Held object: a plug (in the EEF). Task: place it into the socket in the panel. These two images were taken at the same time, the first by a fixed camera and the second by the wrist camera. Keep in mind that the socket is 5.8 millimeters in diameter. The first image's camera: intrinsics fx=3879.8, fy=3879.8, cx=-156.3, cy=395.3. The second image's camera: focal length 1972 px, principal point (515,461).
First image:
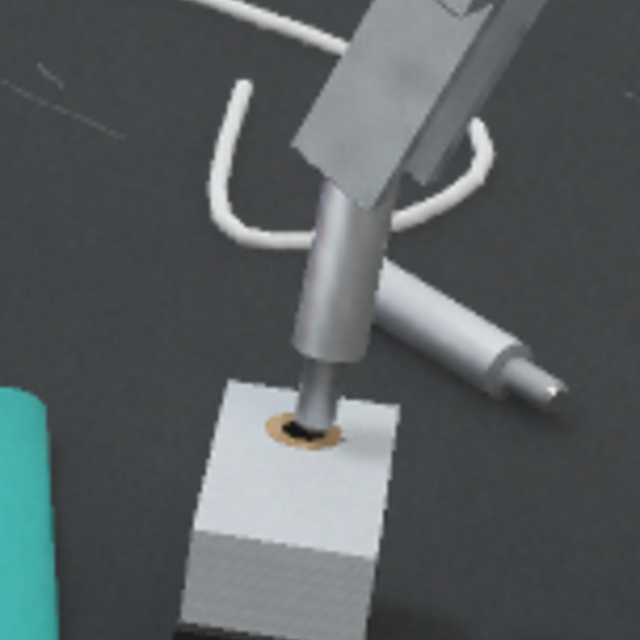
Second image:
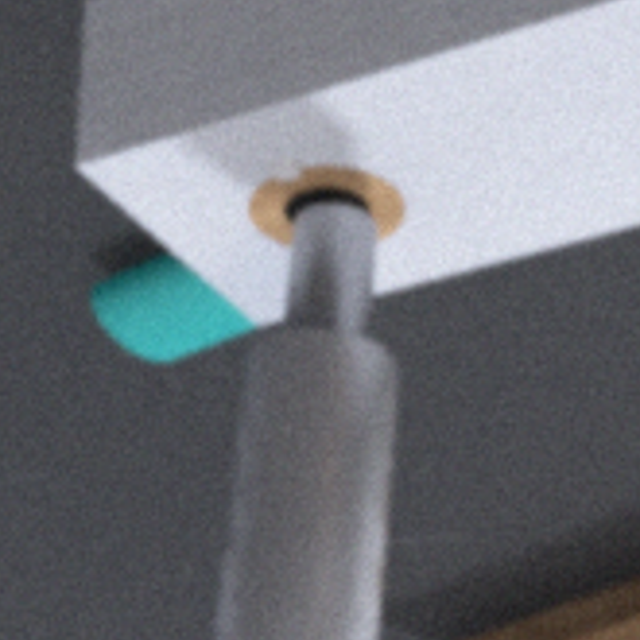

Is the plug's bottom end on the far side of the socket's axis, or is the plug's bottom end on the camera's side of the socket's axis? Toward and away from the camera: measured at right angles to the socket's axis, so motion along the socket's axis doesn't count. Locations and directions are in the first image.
Camera's side

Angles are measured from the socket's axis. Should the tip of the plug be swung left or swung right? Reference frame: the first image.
It should be swung right.

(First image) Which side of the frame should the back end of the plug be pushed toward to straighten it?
Left

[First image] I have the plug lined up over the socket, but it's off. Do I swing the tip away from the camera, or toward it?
Away from the camera.
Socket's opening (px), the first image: (304,431)
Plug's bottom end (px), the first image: (313,426)
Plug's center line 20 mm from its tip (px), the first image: (341,283)
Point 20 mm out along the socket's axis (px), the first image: (324,293)
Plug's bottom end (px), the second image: (337,217)
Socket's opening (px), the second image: (327,210)
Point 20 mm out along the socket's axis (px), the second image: (329,484)
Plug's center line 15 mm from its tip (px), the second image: (317,422)
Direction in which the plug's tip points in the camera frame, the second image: [0.04, -0.90, 0.44]
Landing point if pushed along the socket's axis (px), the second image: (336,197)
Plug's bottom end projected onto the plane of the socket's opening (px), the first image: (311,436)
